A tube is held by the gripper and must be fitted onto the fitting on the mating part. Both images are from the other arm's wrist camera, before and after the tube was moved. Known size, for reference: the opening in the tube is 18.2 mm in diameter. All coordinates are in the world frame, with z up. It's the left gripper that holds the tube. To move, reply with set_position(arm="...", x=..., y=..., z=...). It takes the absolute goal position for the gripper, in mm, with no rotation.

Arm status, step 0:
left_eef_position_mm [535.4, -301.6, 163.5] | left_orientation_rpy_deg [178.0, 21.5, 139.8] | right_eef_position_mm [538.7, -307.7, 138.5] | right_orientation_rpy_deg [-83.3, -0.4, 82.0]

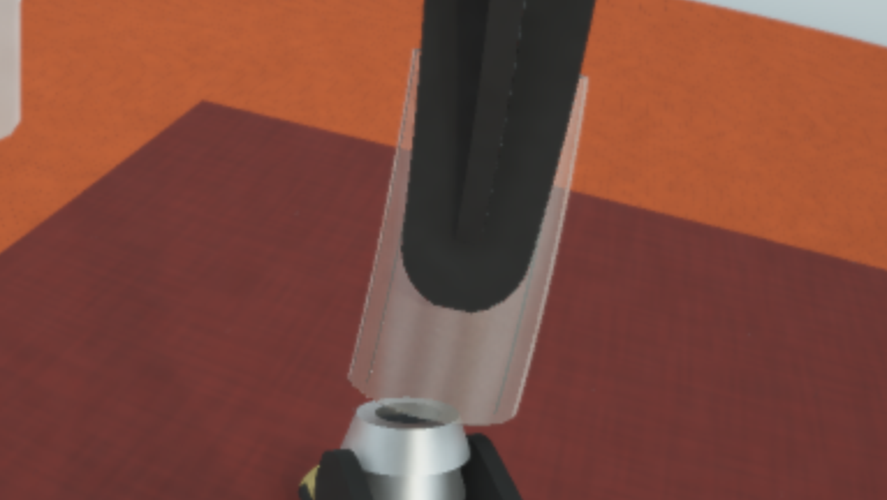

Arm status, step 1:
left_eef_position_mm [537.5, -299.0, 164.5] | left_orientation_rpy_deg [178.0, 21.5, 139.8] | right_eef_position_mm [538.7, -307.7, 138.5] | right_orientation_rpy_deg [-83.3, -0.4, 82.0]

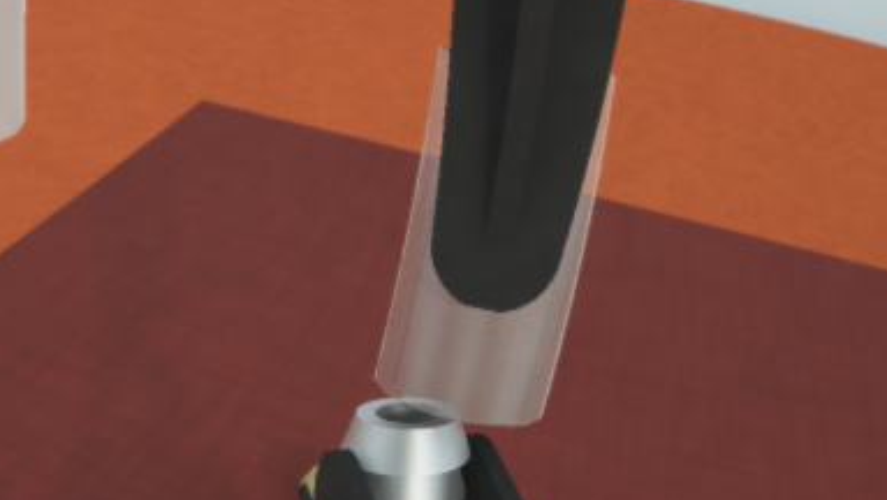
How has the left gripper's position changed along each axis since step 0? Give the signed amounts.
[2.1, 2.6, 1.0]
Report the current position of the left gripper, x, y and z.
[537.5, -299.0, 164.5]
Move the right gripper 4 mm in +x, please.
set_position(arm="right", x=542.7, y=-307.7, z=138.5)
